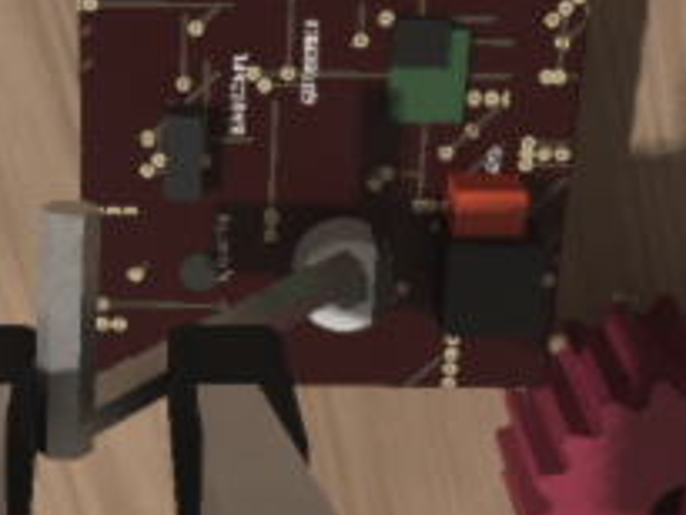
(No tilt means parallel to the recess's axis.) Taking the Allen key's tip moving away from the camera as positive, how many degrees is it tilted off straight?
15°
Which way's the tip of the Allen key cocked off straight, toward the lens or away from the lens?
Away
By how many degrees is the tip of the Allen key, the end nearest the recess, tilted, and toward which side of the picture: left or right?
29° to the right
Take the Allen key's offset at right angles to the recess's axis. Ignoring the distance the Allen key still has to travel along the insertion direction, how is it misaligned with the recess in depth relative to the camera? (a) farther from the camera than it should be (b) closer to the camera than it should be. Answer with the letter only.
b
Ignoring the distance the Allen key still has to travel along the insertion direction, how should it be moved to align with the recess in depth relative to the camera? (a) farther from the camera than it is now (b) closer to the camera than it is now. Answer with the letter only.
a
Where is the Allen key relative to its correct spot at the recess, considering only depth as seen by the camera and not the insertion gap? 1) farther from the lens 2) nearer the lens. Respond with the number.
2
